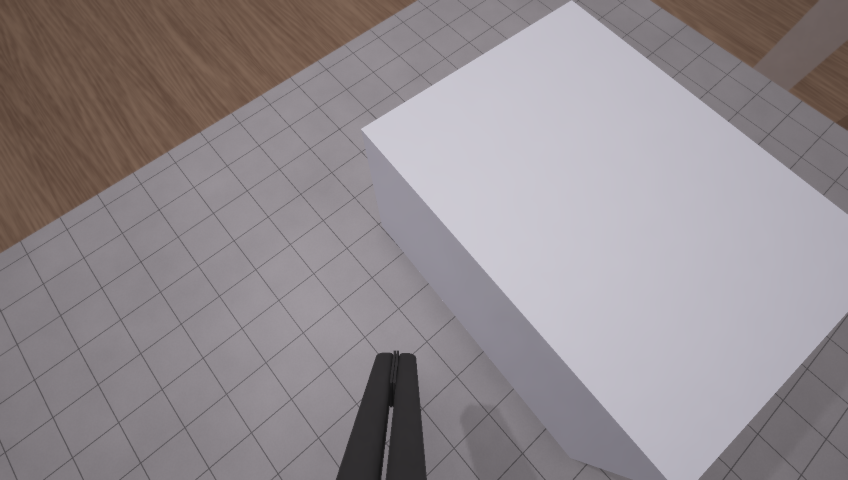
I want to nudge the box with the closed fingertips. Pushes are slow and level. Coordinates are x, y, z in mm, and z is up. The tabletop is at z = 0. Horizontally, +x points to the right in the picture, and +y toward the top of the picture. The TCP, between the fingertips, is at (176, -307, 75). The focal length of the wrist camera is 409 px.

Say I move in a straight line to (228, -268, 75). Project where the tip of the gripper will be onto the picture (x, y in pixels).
(522, 265)

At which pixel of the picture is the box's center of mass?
(570, 236)

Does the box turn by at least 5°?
No.

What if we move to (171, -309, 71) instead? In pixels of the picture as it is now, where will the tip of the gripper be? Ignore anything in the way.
(383, 368)

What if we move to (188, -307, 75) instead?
(426, 362)

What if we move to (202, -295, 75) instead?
(462, 329)

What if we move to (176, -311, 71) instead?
(395, 372)

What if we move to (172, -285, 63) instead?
(389, 311)

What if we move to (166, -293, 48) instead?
(379, 335)

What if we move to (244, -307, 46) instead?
(550, 368)
